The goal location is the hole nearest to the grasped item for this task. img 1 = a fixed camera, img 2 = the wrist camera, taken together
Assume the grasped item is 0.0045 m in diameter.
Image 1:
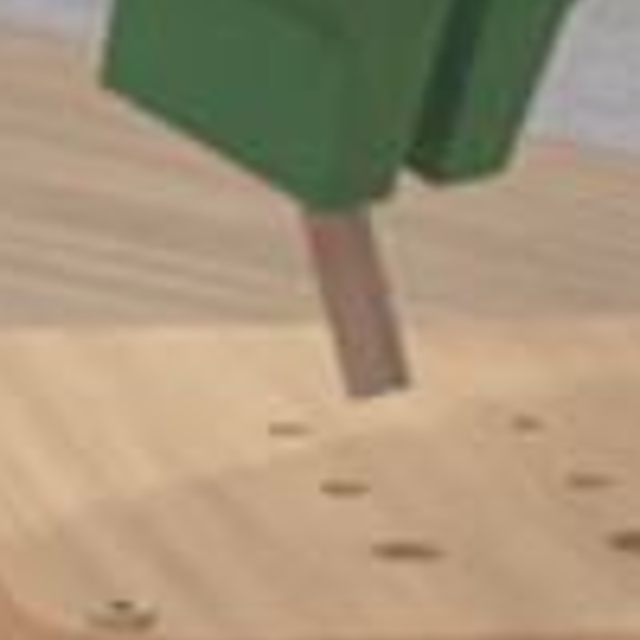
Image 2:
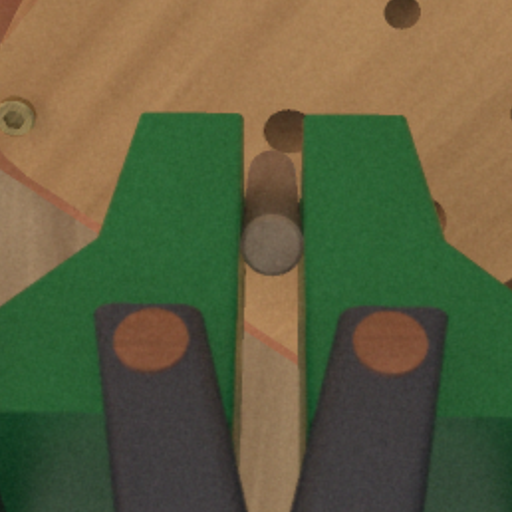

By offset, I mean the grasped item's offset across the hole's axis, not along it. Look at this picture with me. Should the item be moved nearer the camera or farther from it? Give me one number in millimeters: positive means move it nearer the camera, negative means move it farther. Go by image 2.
-1.4 mm

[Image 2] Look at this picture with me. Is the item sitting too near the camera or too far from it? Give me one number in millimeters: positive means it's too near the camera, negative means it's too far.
+1.4 mm

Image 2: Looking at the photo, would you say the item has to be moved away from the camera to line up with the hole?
Yes

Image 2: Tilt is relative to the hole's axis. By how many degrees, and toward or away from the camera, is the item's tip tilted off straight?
21 degrees, away from the camera.

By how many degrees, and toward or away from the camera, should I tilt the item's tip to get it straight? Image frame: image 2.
21 degrees, toward the camera.

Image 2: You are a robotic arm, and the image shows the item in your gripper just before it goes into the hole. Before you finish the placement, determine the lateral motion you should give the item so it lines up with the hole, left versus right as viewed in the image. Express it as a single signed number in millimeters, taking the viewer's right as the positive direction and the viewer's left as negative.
+1.7 mm
